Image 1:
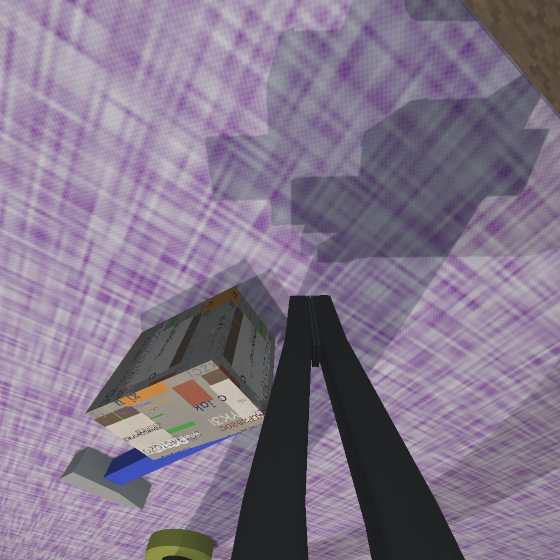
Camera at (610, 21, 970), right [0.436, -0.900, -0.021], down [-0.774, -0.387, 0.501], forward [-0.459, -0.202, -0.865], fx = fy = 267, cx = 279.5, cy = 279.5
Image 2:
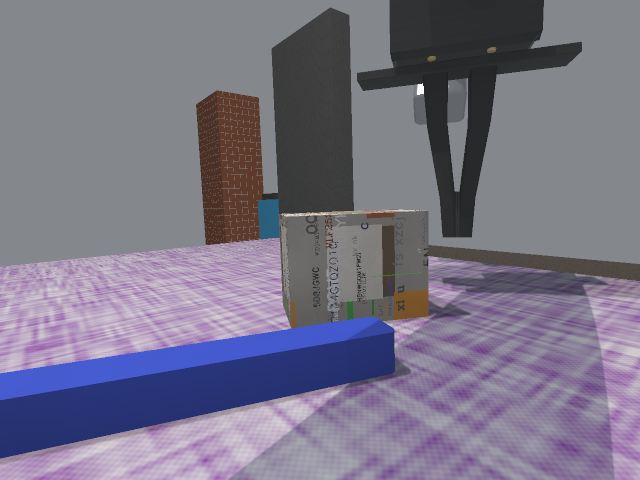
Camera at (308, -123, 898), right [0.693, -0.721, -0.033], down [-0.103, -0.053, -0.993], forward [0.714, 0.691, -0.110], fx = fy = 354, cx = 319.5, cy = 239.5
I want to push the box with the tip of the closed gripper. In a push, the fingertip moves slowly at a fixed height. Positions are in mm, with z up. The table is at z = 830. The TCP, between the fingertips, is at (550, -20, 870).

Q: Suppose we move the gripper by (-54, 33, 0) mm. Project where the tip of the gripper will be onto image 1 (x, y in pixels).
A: (204, 356)

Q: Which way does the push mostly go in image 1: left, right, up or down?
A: left

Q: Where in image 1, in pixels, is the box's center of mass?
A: (195, 370)

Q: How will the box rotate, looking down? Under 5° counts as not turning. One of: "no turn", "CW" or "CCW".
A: CCW
